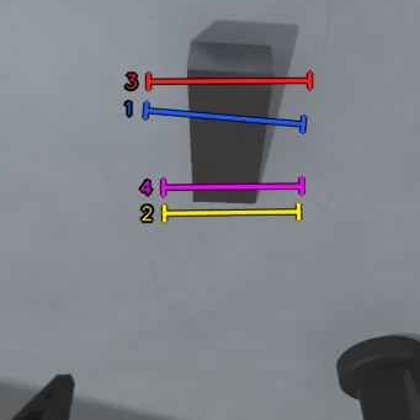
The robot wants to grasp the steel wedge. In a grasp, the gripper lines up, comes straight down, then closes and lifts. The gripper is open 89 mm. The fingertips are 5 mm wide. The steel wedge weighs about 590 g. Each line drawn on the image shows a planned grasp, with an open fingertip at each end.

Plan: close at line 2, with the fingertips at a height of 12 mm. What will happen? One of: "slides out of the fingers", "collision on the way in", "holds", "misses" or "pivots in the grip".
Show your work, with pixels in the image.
Open fingertips: (164, 213) and (298, 211)
Way in: clear.
Between the pads: nothing. They close 9 mm short of it.
Answer: misses
